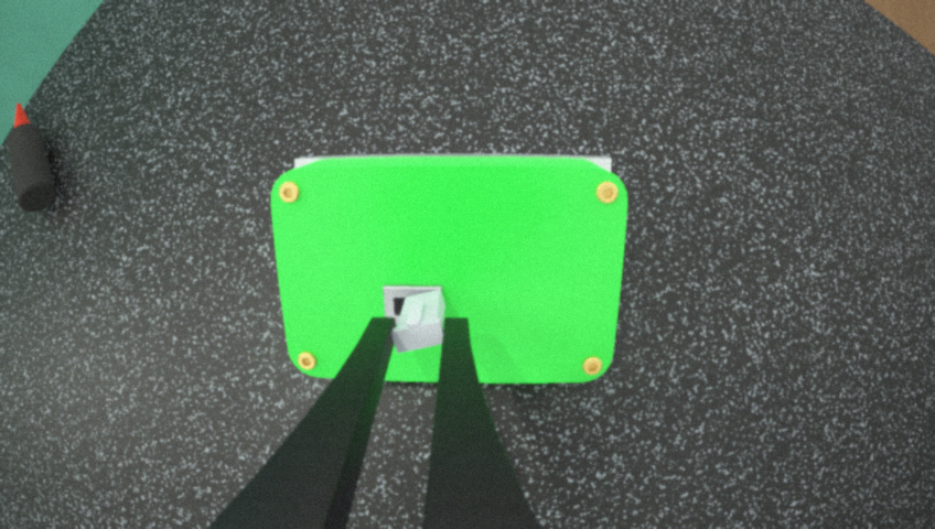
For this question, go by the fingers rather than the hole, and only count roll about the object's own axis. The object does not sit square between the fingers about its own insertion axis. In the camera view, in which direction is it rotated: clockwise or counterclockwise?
Counterclockwise
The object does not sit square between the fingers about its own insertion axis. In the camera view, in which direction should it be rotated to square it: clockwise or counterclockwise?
Clockwise
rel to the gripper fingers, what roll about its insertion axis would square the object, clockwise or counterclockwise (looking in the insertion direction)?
clockwise
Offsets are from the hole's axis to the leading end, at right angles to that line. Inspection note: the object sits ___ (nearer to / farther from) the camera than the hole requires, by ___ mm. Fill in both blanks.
Nearer to, 2.5 mm
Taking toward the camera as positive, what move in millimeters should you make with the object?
-2.5 mm
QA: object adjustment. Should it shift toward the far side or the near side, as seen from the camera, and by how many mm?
Far side, 2.5 mm
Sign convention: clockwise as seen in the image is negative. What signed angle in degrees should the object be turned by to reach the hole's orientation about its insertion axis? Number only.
-14
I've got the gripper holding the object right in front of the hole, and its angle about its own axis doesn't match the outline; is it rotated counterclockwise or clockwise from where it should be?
It's rotated 14° counterclockwise from where it should be.
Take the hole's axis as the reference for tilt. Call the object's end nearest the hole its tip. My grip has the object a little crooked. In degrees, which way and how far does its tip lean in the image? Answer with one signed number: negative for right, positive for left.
2°
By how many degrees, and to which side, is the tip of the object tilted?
2° to the left
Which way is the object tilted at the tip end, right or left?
Left
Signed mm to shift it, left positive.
2.6 mm
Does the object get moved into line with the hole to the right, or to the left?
left
